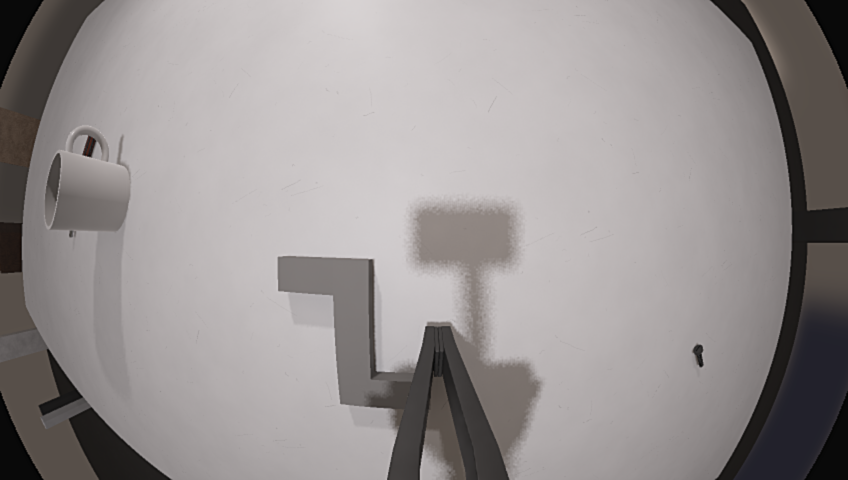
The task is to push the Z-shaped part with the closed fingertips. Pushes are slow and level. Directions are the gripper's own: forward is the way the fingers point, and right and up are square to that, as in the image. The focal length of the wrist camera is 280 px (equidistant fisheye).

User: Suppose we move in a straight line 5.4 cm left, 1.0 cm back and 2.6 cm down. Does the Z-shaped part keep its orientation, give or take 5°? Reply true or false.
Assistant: false

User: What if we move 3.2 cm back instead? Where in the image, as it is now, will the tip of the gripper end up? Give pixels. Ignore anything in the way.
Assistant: (439, 378)
